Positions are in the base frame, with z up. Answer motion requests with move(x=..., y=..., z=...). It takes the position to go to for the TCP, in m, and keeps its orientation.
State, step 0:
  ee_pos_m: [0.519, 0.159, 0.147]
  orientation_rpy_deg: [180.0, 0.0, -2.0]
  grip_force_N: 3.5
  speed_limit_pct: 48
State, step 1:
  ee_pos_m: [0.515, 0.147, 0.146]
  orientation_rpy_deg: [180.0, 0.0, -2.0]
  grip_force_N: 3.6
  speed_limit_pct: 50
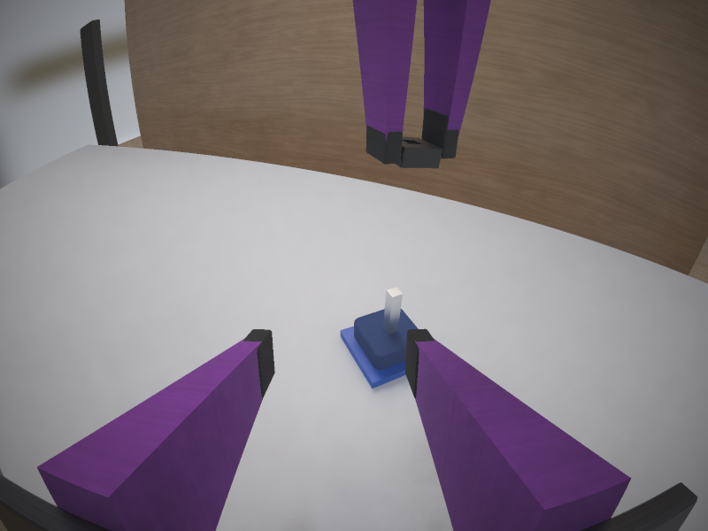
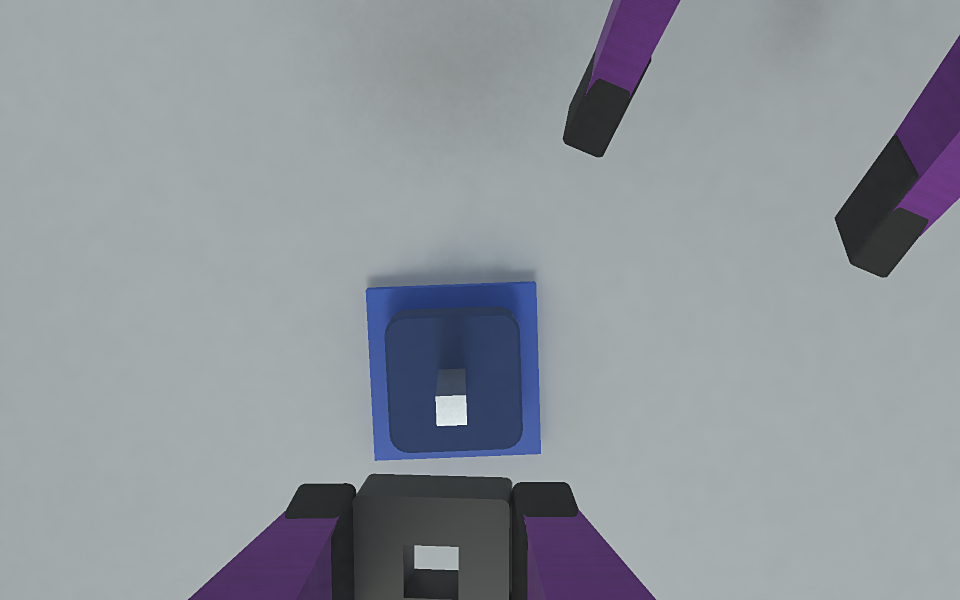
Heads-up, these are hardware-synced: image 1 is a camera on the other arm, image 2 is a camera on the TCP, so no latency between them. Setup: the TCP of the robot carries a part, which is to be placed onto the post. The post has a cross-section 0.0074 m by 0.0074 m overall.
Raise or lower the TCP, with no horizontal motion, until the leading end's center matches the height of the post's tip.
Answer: move(x=0.515, y=0.147, z=0.064)

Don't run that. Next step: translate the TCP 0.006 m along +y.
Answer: move(x=0.515, y=0.153, z=0.146)
